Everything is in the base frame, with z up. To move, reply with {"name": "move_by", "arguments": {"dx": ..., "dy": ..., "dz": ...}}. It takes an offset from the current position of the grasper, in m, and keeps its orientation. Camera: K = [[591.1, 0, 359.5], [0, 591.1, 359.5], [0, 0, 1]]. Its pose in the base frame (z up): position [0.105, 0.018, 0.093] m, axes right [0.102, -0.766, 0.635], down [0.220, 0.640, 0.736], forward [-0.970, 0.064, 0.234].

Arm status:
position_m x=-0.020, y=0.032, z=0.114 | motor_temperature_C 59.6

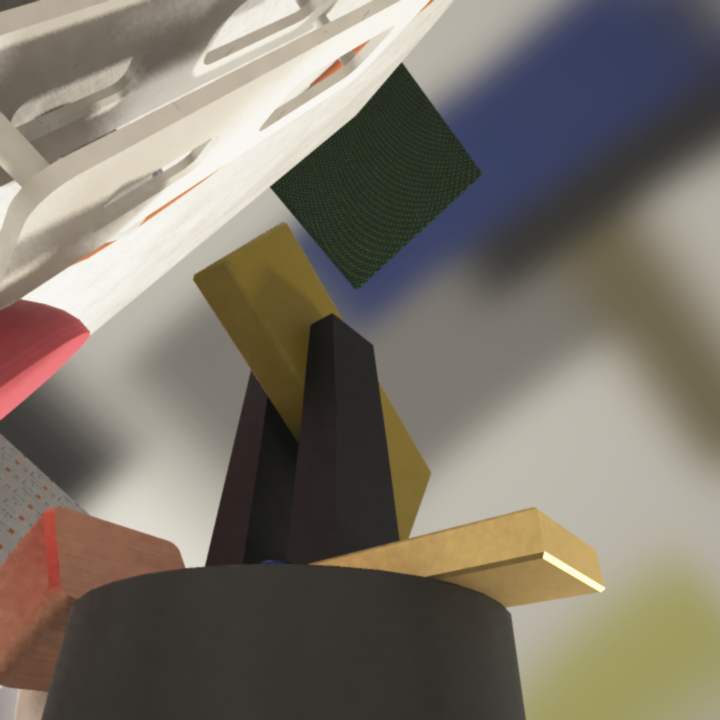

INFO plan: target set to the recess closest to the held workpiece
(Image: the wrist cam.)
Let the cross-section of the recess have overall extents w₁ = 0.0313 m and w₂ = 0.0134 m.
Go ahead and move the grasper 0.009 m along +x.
{"name": "move_by", "arguments": {"dx": 0.009, "dy": 0.000, "dz": 0.000}}
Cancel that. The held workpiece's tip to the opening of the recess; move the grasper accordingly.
{"name": "move_by", "arguments": {"dx": -0.005, "dy": 0.005, "dz": -0.020}}
